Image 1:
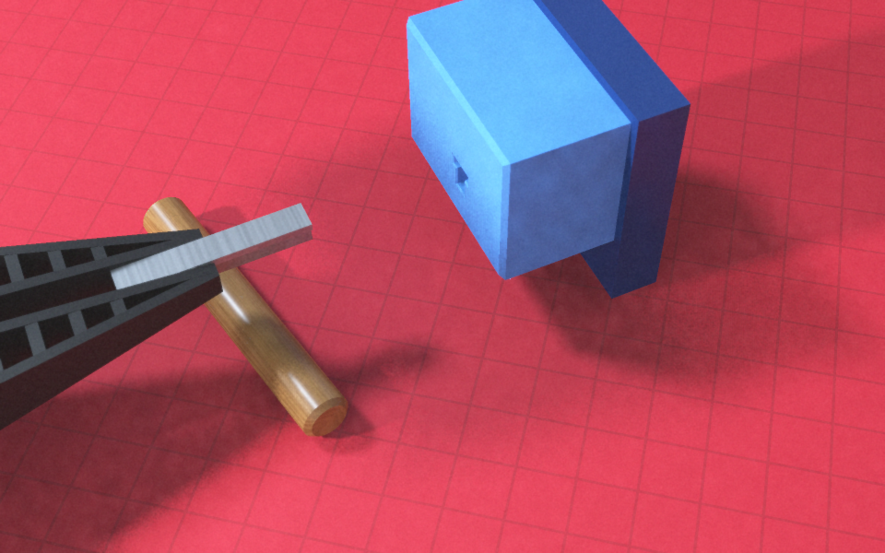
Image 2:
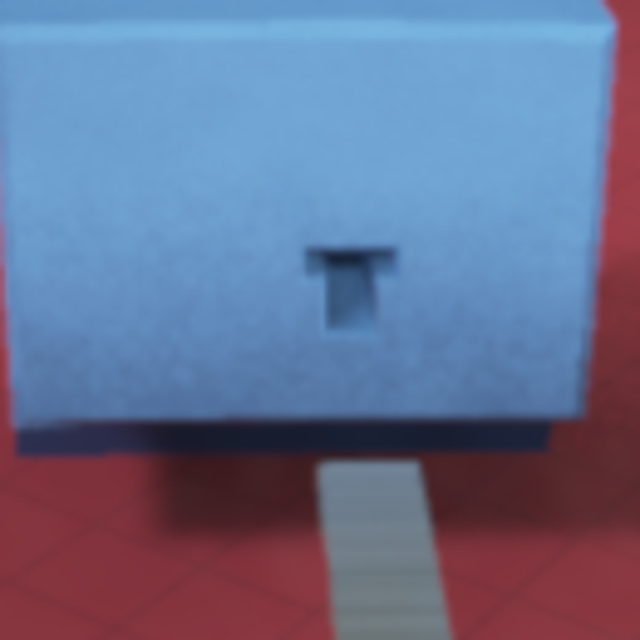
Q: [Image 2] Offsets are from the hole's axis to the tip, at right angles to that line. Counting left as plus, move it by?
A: -1.5 mm
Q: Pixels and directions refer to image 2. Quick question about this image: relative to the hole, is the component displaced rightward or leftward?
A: It's displaced leftward.
